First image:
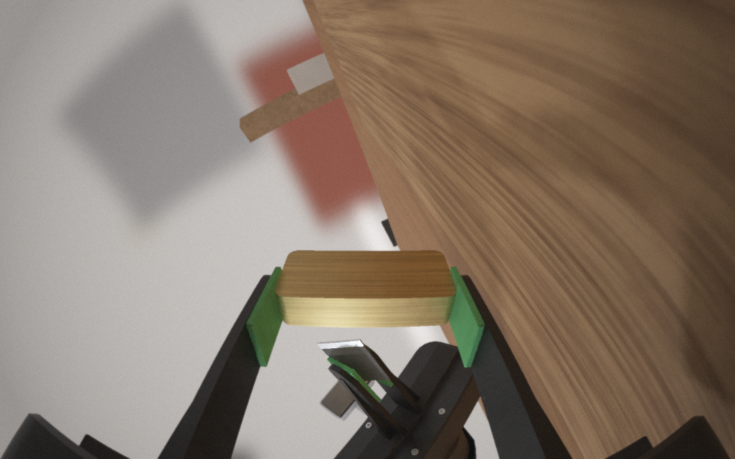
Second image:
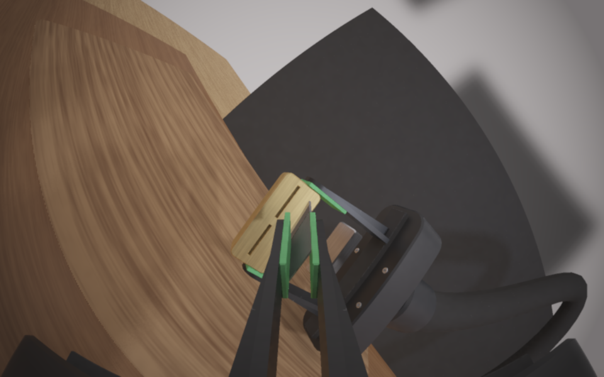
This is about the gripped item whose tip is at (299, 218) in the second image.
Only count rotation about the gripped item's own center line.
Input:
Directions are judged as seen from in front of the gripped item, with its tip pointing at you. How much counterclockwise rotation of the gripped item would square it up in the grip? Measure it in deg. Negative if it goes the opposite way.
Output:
-28
